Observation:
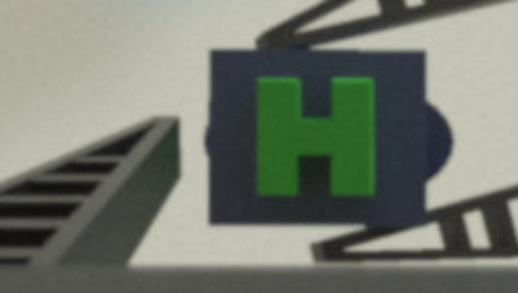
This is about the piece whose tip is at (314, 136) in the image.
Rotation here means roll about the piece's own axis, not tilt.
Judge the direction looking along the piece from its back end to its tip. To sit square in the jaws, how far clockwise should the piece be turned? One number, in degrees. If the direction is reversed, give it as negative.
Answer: 15.4
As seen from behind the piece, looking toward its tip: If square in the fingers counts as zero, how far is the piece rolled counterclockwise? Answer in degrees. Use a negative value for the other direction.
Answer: 15.4
